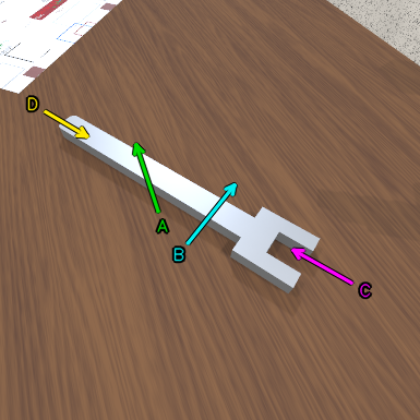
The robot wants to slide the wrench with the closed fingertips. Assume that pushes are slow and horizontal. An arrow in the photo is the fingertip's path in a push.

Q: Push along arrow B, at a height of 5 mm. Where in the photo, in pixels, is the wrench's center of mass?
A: [178, 191]

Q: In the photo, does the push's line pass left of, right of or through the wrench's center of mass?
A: Right of it

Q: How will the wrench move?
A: It slides, and turns counterclockwise by about 25° (seen from above).
